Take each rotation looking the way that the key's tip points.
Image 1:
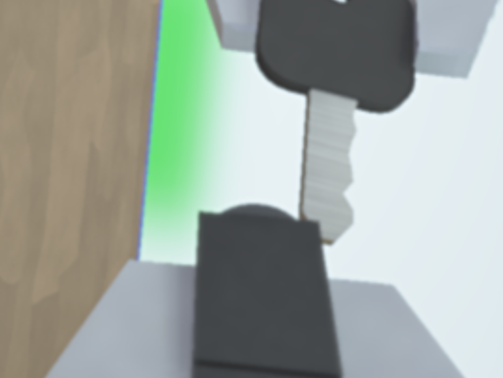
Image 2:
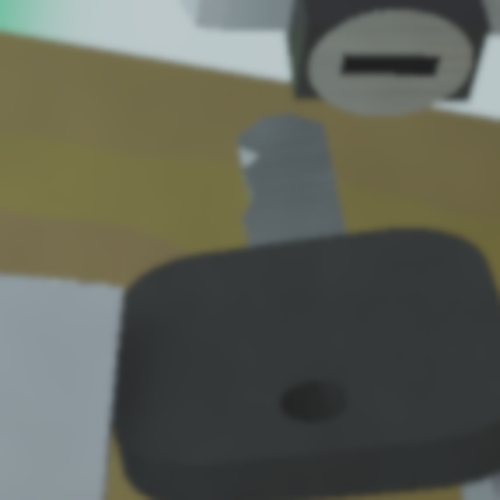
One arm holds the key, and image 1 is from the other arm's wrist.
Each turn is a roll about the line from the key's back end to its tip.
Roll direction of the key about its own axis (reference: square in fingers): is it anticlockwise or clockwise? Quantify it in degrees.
anticlockwise, 15°
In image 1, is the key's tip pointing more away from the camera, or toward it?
toward
